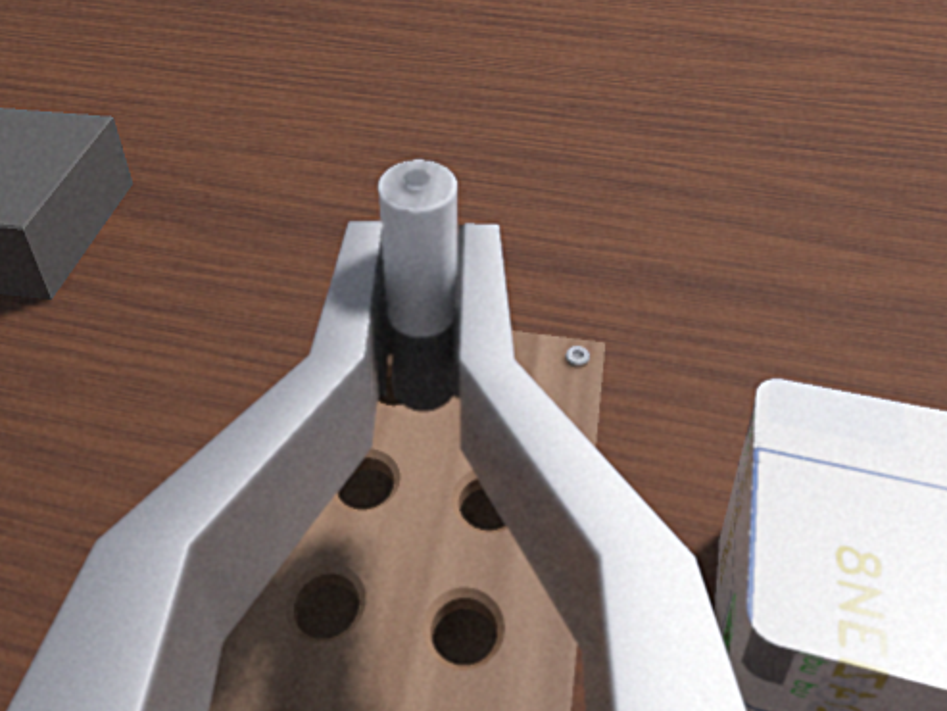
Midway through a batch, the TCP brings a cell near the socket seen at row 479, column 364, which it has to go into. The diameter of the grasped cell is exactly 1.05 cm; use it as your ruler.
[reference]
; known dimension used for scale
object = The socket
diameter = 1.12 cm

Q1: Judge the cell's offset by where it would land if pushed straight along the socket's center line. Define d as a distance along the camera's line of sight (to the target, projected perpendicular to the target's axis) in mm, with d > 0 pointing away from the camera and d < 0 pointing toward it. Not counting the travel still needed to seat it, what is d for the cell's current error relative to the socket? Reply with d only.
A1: -6.7
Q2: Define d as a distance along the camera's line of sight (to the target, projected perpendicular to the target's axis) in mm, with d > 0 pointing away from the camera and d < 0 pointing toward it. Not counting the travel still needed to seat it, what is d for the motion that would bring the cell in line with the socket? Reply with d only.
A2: 6.7
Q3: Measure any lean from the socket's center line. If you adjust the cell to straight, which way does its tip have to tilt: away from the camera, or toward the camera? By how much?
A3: Toward the camera, 2 degrees
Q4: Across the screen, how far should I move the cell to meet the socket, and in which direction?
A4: 12.2 mm to the left
